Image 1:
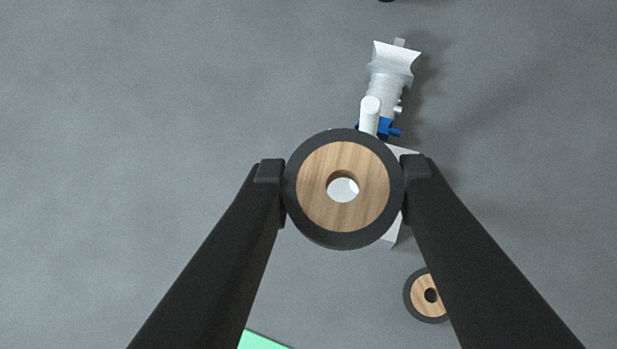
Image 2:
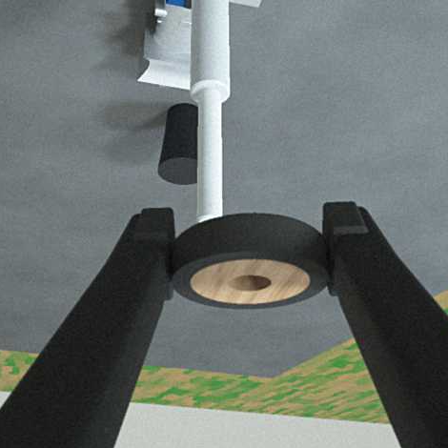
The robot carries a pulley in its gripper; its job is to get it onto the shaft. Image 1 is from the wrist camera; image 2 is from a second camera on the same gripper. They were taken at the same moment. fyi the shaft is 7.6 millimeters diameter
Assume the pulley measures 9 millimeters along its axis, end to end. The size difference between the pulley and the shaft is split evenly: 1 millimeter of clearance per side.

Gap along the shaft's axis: 27.0 mm
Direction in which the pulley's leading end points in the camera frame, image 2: [0.00, -0.90, 0.44]
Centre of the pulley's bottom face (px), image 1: (342, 193)
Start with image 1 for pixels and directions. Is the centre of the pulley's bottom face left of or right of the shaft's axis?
Left
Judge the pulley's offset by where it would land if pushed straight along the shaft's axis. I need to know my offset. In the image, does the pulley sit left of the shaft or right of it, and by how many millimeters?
Left of it, 7.0 mm
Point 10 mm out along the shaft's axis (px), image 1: (372, 92)
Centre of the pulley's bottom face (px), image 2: (248, 246)
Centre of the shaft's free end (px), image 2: (209, 222)
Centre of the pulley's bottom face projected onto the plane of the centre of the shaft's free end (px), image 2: (245, 147)
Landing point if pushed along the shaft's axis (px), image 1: (343, 209)
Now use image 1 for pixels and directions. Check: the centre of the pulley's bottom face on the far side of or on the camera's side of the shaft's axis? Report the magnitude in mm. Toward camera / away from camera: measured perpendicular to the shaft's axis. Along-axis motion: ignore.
Camera's side, 41.1 mm
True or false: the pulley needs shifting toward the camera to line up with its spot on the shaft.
False
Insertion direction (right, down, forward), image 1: [0.07, 0.26, 0.96]
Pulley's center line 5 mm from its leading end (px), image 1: (342, 189)
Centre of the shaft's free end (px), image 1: (371, 103)
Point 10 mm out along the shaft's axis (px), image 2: (209, 252)
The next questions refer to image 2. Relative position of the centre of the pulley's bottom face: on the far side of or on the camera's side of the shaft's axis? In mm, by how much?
Camera's side, 40.4 mm
